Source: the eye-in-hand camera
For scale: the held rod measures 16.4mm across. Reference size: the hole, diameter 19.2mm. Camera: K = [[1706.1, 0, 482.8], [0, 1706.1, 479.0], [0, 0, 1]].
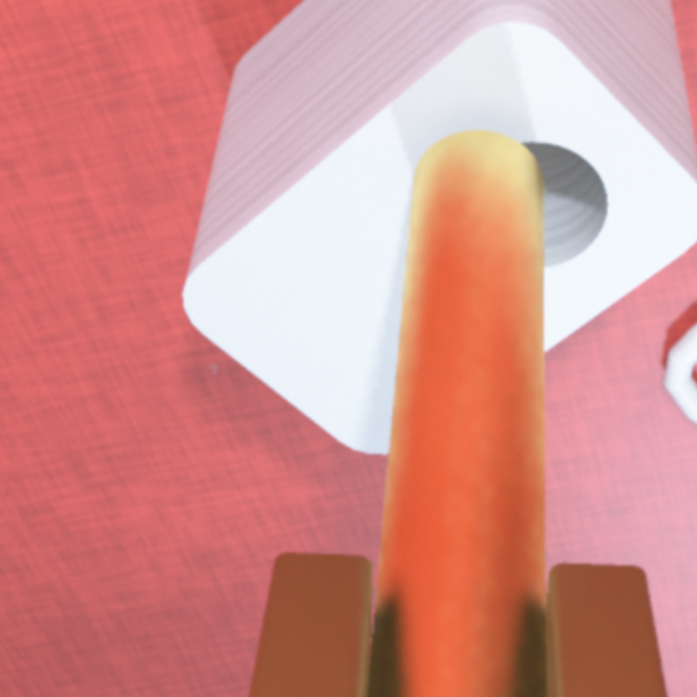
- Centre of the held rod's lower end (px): [478, 185]
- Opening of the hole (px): [533, 207]
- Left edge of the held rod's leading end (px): [412, 186]
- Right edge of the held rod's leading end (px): [543, 185]
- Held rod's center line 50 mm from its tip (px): [466, 463]
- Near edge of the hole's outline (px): [533, 141]
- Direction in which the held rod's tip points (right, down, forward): [0.02, -0.70, 0.71]
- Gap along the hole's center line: 3 mm
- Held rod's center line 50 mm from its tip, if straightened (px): [475, 446]
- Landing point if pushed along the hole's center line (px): [478, 174]

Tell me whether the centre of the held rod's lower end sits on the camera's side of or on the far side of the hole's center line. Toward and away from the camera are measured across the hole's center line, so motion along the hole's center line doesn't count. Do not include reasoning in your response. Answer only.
Camera's side

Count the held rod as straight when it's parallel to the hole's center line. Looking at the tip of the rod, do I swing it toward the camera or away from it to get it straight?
Away

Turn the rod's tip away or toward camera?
away

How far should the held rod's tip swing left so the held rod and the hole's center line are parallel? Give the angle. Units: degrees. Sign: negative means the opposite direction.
1
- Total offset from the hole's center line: 9 mm
